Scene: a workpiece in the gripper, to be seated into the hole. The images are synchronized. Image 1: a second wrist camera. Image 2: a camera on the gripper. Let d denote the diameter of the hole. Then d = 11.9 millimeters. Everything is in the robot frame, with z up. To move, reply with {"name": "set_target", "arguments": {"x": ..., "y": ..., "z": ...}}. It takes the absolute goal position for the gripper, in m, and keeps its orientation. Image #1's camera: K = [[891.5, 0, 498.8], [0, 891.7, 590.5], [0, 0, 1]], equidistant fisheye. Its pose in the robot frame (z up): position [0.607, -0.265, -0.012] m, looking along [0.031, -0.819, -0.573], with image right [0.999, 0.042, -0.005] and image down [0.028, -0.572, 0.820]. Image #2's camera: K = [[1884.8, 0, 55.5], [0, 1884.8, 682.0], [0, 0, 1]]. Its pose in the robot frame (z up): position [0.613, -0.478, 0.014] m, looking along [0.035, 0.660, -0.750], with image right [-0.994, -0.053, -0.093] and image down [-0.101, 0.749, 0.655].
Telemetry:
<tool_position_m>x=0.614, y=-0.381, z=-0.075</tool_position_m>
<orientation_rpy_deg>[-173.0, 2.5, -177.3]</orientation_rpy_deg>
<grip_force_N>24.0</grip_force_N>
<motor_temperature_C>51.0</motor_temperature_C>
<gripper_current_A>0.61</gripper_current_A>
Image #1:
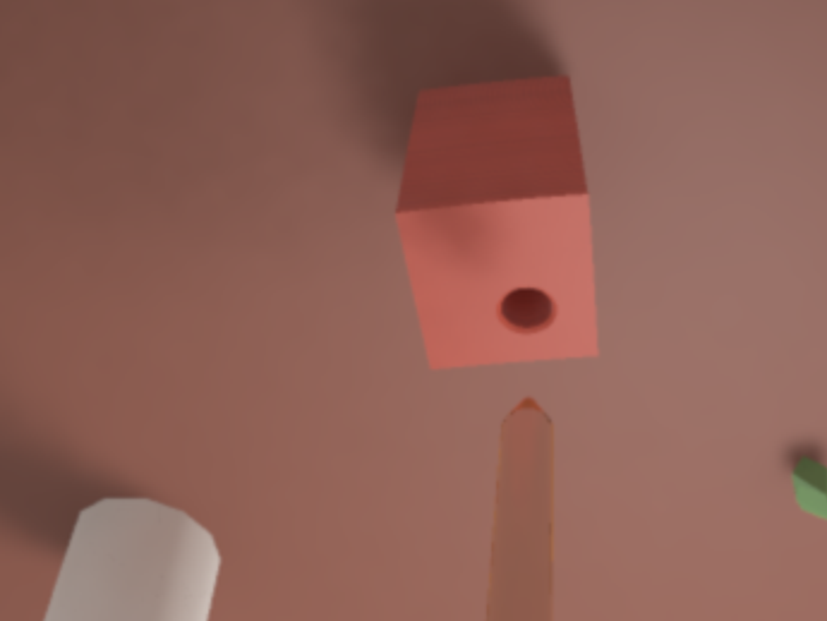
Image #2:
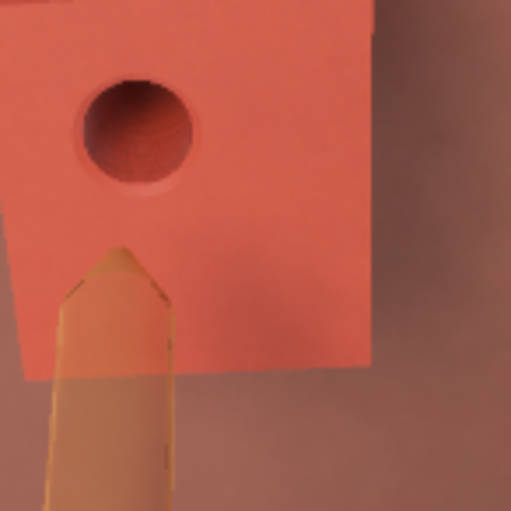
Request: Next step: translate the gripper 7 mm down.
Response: {"name": "set_target", "arguments": {"x": 0.614, "y": -0.381, "z": -0.082}}
